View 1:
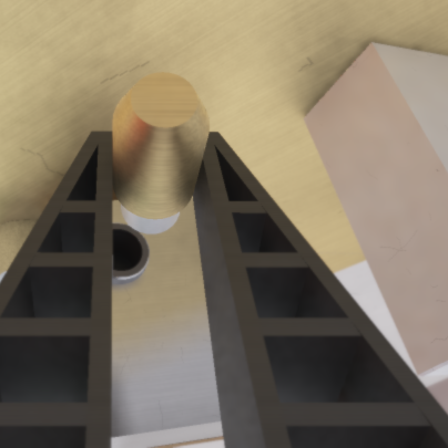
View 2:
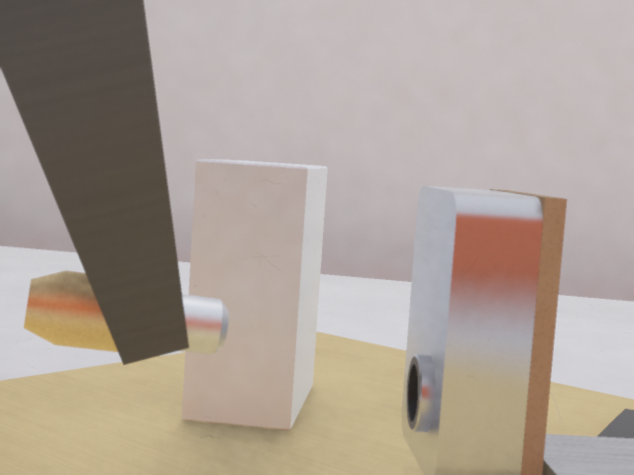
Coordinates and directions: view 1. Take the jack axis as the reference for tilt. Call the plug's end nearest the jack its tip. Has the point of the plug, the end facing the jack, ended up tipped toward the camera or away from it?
Away from it
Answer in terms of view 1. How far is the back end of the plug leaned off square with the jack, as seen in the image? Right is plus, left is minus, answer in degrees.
-7°
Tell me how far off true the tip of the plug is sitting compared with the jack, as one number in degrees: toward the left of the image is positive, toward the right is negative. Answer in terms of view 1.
-7°
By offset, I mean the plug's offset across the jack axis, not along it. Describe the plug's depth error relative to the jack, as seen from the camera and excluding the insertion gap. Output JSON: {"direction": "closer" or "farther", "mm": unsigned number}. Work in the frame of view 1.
{"direction": "closer", "mm": 13.9}
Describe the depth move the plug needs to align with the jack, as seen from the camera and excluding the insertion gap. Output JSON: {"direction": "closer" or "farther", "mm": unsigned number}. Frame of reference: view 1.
{"direction": "farther", "mm": 13.9}
